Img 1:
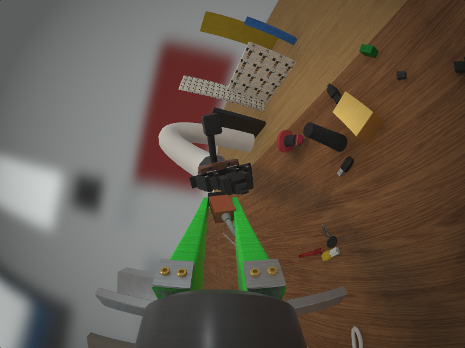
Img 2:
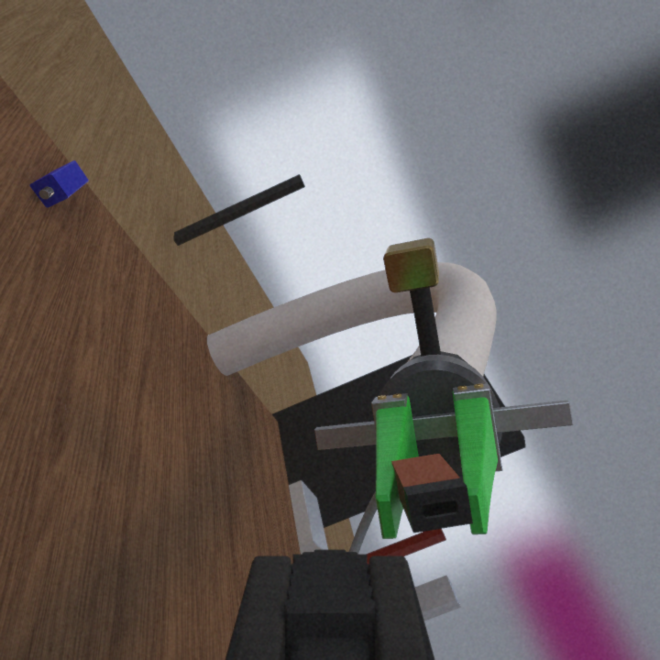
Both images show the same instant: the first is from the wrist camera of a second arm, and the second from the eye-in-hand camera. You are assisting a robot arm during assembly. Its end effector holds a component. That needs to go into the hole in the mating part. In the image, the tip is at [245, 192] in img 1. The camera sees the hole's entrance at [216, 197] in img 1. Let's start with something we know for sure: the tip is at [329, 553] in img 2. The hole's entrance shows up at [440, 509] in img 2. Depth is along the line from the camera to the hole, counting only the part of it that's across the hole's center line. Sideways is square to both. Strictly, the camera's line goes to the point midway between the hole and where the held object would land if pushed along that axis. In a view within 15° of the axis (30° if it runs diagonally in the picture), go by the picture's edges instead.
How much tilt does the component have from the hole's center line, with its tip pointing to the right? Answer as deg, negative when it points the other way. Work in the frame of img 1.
0
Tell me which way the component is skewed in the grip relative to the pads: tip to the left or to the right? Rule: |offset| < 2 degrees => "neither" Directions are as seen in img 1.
neither
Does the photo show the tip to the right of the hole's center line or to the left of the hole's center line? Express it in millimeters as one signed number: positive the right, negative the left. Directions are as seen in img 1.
26.9
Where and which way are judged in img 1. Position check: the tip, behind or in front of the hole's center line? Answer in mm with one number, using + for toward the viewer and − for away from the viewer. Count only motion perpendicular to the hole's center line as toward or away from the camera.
-19.2
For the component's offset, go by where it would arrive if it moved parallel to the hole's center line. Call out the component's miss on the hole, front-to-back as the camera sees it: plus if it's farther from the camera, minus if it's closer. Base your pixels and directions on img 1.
+19.2 mm
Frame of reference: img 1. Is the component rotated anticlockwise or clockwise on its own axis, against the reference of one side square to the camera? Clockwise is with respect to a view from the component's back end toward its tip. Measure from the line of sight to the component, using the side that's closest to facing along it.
anticlockwise
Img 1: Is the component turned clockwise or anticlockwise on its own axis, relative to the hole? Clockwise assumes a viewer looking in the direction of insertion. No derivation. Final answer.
clockwise
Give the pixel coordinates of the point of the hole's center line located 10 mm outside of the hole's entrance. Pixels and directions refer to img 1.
[214, 192]
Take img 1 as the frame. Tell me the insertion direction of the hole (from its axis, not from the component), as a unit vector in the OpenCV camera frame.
[0.29, 0.34, -0.90]
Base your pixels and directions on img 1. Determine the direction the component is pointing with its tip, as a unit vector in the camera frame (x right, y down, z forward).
[0.29, 0.34, -0.90]
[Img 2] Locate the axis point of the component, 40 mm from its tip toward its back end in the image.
[330, 655]
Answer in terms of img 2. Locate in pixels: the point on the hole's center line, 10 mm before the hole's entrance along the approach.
[448, 523]
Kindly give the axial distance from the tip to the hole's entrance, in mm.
8.4 mm
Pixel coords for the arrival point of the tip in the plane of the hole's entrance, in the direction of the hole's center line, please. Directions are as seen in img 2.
[329, 539]
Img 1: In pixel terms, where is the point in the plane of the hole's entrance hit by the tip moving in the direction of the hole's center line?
[248, 196]
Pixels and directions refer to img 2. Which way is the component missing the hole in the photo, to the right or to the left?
It's missing it to the left.
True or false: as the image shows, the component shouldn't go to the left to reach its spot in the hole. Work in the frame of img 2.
True
